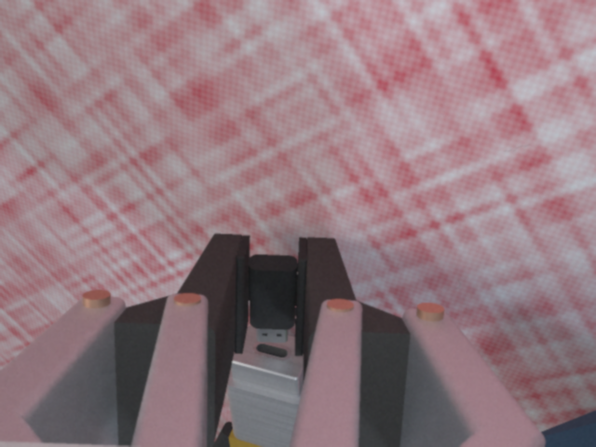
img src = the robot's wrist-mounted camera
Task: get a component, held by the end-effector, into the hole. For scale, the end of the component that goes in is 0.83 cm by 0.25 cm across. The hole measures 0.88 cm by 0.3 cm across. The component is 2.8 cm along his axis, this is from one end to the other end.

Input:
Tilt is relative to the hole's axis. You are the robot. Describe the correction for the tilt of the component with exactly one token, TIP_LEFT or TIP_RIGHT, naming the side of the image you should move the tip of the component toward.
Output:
TIP_RIGHT
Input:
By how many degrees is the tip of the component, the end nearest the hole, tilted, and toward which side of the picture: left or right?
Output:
3° to the left
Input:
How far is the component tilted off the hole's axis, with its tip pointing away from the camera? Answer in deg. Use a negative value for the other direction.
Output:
+1
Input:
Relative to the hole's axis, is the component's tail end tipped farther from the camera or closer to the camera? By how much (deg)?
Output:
closer, 1 degree
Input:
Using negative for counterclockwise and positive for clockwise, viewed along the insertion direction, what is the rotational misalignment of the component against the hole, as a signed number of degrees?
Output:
-18°
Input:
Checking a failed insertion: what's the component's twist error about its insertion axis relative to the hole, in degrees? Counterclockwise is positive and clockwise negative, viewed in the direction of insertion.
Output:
18°
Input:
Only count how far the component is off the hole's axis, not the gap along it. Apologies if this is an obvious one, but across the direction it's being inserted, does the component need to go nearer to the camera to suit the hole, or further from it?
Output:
nearer
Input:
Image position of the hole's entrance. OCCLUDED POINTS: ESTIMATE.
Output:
(272, 350)
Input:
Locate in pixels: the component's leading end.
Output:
(272, 339)
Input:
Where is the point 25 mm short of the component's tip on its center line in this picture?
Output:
(273, 271)
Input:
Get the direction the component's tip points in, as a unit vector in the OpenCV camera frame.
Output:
[-0.03, 0.75, 0.66]
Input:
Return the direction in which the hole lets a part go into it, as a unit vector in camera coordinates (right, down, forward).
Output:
[0.03, 0.77, 0.64]
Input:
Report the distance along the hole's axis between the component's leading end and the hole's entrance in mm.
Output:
3.8 mm
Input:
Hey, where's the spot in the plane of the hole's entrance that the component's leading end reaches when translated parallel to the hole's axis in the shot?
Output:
(272, 348)
